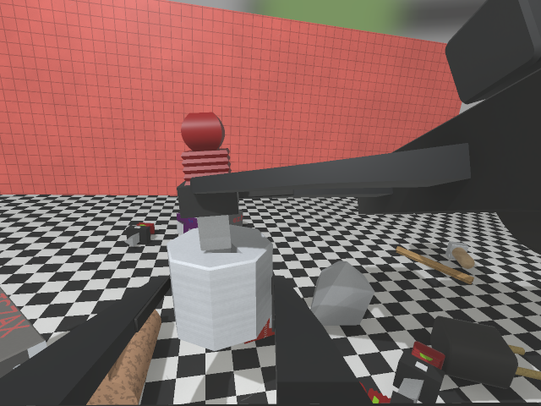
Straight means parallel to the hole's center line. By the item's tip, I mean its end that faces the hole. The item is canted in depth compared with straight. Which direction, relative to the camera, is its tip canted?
Toward the camera

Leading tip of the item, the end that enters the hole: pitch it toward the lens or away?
Away

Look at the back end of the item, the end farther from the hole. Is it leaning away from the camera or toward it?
Away

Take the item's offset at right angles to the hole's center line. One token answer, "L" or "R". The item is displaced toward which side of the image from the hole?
L

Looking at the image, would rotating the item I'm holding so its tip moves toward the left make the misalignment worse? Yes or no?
No

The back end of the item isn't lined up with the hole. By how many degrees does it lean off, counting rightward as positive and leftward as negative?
-2.7°

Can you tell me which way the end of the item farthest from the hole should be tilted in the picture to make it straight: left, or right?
Right
